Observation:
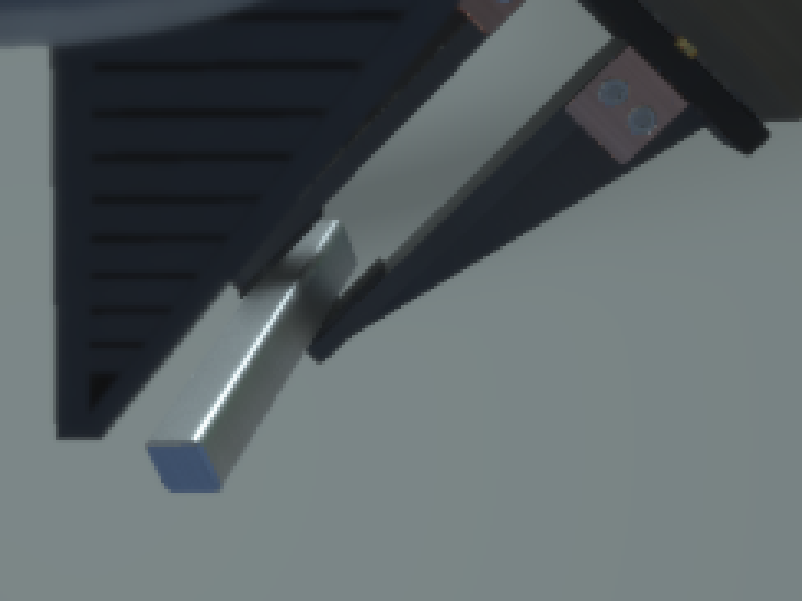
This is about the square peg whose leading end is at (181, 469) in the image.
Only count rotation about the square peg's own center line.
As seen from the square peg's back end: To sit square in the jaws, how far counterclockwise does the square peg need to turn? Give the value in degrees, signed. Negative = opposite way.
-30
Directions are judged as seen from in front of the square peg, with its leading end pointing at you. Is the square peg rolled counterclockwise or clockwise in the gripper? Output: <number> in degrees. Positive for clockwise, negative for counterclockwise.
30
